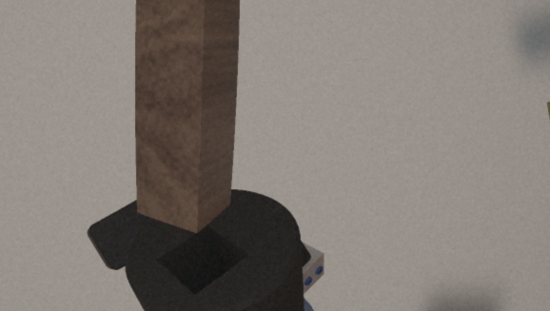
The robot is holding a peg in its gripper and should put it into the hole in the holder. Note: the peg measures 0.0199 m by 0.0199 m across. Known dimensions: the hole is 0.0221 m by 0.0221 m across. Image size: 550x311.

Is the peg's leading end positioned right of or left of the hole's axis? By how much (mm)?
Left, 0.4 mm

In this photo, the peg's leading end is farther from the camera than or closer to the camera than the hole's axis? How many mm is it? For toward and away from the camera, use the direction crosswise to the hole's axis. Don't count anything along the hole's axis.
Closer, 0.2 mm

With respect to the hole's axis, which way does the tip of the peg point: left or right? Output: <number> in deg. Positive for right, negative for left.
-16

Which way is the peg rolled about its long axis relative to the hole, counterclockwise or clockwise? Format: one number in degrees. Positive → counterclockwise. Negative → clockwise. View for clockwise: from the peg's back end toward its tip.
23

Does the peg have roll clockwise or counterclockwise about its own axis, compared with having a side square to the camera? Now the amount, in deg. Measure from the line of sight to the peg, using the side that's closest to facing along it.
Clockwise, 32°

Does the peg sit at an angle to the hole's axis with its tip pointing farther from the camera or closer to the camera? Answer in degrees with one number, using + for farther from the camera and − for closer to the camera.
-9

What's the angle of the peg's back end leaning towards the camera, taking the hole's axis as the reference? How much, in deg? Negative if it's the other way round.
-9

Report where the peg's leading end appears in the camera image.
(184, 208)

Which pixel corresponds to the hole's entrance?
(201, 255)

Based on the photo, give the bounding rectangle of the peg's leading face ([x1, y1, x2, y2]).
[137, 189, 230, 233]

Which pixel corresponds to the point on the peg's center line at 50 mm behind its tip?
(188, 35)

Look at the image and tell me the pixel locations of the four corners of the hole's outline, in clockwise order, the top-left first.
(156, 257), (206, 224), (248, 252), (194, 293)

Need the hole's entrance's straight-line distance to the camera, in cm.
12.4 cm

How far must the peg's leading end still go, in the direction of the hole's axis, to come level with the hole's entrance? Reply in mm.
21.4 mm

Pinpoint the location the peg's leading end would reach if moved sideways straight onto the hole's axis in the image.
(186, 208)

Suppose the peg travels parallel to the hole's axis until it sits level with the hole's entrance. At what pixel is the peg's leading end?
(200, 256)

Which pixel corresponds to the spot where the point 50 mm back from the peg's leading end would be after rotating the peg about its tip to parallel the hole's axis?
(136, 45)
